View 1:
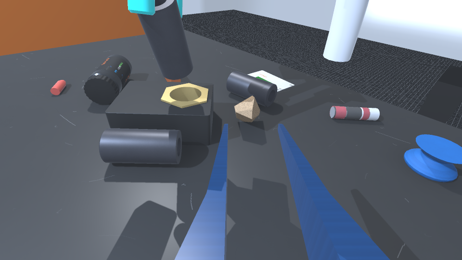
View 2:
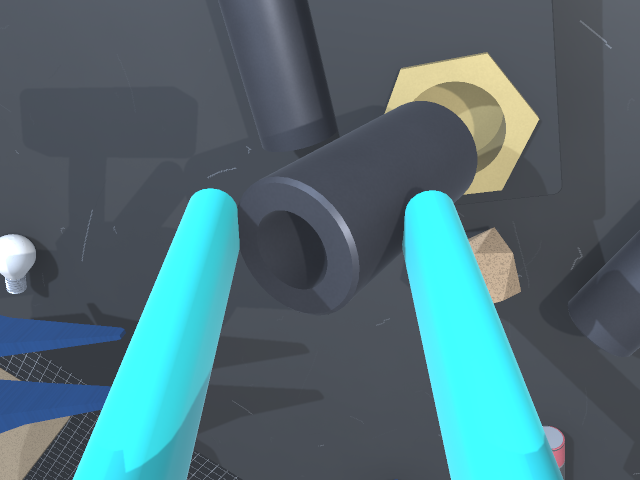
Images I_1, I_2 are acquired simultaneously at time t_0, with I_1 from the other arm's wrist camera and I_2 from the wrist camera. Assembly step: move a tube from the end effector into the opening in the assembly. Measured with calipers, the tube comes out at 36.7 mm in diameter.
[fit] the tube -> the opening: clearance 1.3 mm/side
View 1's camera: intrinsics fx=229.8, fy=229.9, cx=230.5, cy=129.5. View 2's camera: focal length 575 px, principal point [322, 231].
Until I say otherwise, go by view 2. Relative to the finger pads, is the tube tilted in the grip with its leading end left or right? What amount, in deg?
Right, 33°

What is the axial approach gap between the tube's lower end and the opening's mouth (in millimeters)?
35.6 mm

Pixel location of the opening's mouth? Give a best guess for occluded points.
[452, 132]

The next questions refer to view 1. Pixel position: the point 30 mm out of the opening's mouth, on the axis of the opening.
[183, 70]

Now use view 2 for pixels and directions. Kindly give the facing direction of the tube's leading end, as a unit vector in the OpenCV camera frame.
[0.55, -0.40, 0.73]

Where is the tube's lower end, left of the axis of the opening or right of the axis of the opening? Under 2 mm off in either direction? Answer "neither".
Left

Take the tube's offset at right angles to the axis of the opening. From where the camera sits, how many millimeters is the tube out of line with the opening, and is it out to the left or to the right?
8.9 mm, to the left

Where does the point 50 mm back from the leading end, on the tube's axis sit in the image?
[346, 211]

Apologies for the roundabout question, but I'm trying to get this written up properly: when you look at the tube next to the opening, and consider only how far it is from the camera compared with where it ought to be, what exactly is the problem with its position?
It's too close to the camera

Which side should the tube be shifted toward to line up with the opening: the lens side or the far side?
the far side

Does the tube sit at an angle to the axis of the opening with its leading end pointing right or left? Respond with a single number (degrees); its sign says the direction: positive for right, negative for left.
21

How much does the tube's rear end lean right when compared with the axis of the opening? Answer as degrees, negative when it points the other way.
-21

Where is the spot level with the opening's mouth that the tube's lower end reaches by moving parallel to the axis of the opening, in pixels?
[430, 119]

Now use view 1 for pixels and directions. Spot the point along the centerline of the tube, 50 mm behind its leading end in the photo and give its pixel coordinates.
[163, 27]

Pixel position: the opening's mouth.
[185, 93]

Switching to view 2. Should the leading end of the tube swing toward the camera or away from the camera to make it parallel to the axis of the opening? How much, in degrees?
Toward, 1°

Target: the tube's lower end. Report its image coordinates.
[424, 155]

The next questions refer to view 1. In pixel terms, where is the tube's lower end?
[177, 68]

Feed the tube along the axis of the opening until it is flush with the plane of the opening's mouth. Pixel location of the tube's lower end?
[179, 96]

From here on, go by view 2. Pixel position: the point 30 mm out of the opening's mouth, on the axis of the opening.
[450, 162]
